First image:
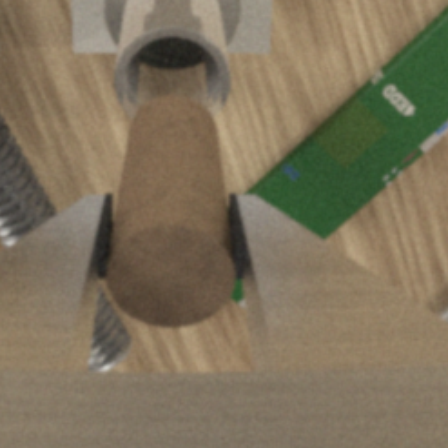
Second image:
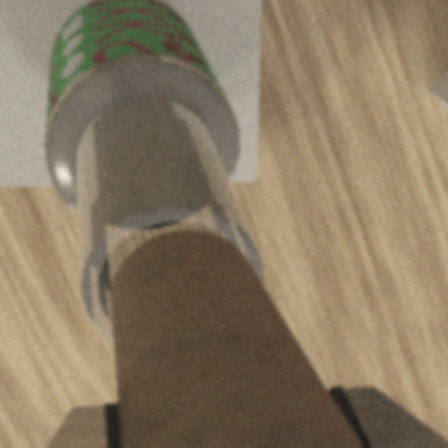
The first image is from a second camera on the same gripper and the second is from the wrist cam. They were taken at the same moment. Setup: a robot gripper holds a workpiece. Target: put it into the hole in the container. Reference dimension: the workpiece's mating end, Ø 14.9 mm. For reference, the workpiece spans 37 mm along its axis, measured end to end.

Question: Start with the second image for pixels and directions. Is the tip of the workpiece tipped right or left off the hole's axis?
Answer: left

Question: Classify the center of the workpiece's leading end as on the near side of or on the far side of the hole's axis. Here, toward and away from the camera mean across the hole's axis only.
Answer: near side

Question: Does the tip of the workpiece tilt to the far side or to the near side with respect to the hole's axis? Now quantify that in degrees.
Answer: far side, 4.0 degrees

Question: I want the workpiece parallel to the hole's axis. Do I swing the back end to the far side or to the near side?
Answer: far side
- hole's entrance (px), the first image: (172, 82)
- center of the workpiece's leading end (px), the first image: (173, 134)
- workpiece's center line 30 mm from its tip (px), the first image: (171, 247)
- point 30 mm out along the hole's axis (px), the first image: (172, 163)
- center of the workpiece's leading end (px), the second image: (184, 295)
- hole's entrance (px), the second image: (173, 287)
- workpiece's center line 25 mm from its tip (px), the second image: (228, 432)
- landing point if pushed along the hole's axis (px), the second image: (173, 248)
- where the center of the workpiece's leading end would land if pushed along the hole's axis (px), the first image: (173, 109)
